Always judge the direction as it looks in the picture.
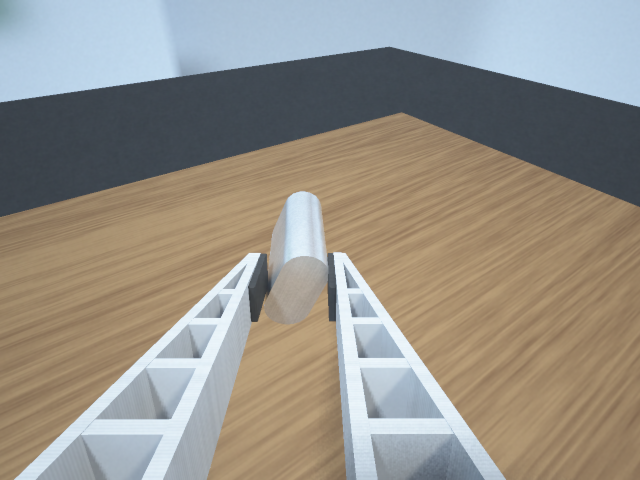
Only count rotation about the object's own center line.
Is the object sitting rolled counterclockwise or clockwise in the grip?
Clockwise
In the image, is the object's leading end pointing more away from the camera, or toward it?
Away
